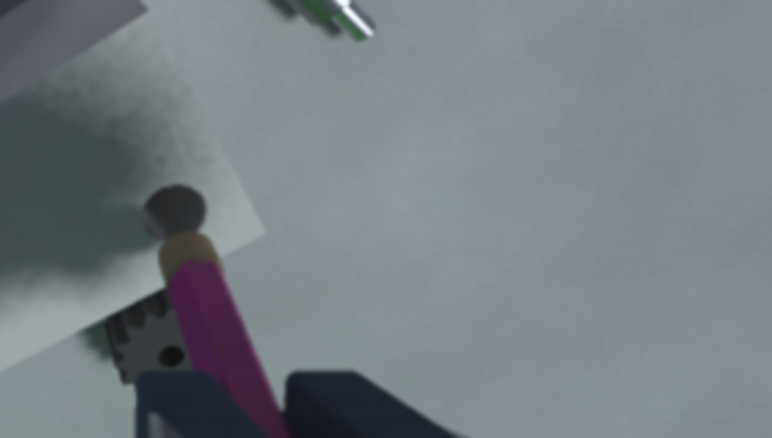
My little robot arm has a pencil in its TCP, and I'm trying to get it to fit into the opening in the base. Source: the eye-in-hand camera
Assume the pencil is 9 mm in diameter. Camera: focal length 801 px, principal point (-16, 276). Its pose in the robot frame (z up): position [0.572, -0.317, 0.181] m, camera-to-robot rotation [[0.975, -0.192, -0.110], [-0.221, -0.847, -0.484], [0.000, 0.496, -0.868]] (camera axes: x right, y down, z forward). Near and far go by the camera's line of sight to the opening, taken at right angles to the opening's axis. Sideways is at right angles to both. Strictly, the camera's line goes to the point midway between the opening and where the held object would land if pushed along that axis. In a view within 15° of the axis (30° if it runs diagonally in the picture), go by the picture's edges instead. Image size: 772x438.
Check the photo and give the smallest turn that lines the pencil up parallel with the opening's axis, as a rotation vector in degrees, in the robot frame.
[-5, 1, 0]
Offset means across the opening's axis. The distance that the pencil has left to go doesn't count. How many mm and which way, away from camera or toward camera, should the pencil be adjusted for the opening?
1.7 mm toward the camera.
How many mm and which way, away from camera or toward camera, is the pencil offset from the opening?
1.7 mm away from the camera.
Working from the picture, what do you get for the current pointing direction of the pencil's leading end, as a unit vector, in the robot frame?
[0.02, 0.09, -1.00]
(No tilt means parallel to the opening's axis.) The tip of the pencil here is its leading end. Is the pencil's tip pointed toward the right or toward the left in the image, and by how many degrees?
Toward the right, 3°
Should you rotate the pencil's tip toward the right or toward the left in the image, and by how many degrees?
Toward the left, 3°
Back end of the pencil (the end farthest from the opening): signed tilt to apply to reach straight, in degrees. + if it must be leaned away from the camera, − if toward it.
-5°
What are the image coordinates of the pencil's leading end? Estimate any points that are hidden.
(184, 251)
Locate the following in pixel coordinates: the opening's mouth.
(174, 214)
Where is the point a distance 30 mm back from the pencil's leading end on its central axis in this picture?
(232, 380)
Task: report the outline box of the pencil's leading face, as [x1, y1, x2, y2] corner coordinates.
[162, 233, 206, 269]
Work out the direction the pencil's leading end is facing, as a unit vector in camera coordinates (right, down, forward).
[0.00, -0.57, 0.82]
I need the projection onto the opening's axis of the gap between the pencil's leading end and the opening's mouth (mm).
9.6 mm
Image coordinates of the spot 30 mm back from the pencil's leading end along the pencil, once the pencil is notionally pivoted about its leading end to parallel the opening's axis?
(236, 363)
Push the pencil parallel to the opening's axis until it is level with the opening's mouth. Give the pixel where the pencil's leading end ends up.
(172, 225)
